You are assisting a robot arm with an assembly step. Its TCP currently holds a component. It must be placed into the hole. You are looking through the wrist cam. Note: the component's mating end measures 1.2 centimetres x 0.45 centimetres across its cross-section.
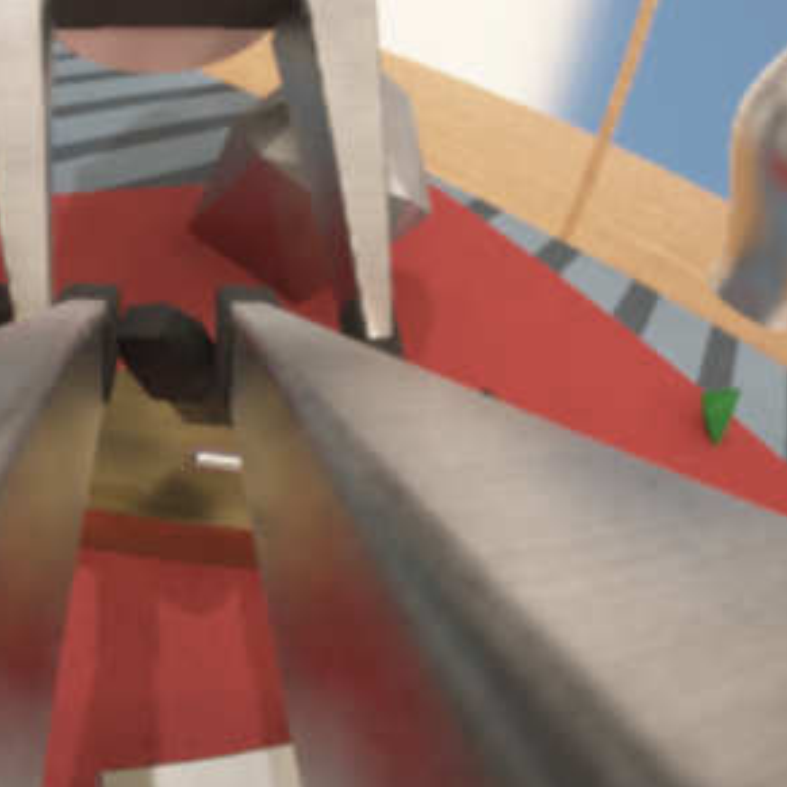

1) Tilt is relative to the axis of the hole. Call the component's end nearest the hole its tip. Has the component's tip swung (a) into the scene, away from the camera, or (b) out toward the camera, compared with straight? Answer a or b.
a
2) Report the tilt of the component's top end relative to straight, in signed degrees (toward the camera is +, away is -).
+19.5°
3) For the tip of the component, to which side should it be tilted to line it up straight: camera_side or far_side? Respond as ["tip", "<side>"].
["tip", "camera_side"]
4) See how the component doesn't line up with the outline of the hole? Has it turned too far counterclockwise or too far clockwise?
clockwise
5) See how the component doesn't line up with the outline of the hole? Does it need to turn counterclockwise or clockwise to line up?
counterclockwise
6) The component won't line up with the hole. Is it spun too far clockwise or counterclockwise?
It's spun 17.7° too far clockwise.
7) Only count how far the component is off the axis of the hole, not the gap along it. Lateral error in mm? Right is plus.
-3.3 mm
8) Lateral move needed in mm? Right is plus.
3.3 mm
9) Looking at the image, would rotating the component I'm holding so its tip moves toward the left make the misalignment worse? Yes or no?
No
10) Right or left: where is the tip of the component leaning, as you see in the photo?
right
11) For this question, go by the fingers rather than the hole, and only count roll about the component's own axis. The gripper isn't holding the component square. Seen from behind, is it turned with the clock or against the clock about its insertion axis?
It's turned with the clock.
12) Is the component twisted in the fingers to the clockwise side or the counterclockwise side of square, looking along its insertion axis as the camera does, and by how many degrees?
the clockwise side, 20.0 degrees
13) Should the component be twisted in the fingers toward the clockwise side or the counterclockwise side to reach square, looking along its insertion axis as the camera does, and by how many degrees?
the counterclockwise side, 20.0 degrees
